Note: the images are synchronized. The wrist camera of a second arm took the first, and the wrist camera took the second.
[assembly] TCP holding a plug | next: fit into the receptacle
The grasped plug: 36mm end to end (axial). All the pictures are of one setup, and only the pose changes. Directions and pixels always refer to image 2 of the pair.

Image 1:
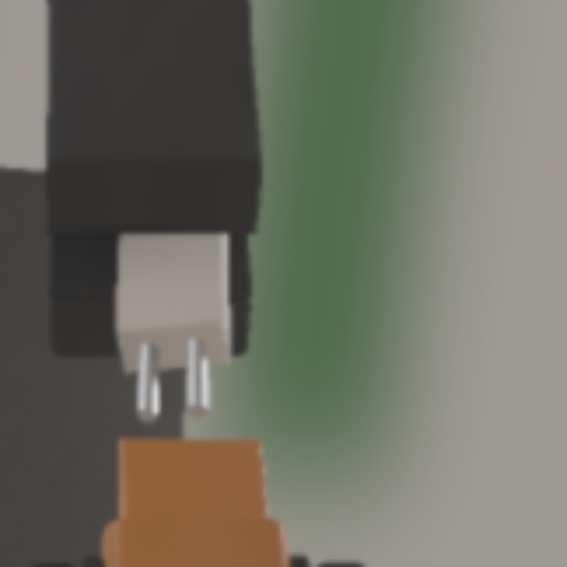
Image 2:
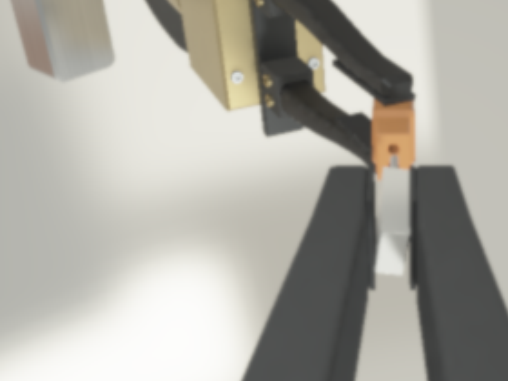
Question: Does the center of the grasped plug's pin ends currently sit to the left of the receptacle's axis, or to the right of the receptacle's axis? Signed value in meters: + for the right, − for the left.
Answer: 0.000

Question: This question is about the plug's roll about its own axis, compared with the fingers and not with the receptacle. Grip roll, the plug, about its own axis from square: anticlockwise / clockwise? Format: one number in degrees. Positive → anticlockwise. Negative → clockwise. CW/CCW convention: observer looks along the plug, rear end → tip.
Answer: -8.9

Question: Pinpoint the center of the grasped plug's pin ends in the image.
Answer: (392, 167)

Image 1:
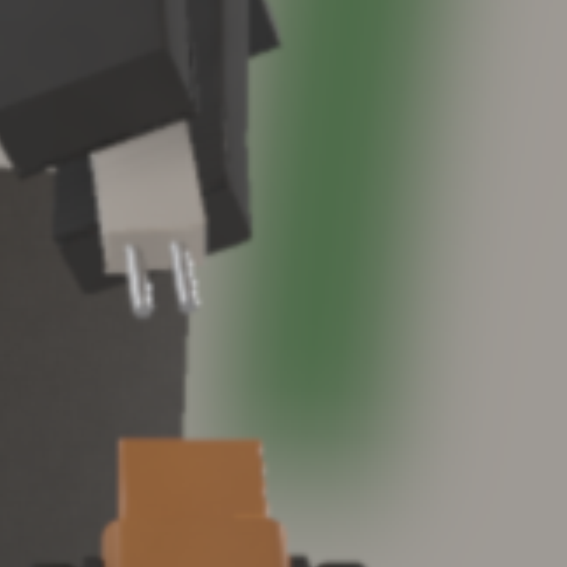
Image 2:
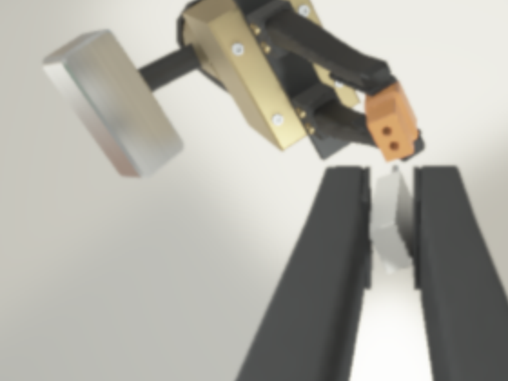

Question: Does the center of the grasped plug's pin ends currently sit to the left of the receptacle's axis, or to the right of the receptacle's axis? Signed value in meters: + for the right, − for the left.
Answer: 0.002

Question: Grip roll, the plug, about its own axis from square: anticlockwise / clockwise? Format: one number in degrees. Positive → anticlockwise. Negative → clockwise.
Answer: 21.1

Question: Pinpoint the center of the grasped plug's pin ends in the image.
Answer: (399, 176)
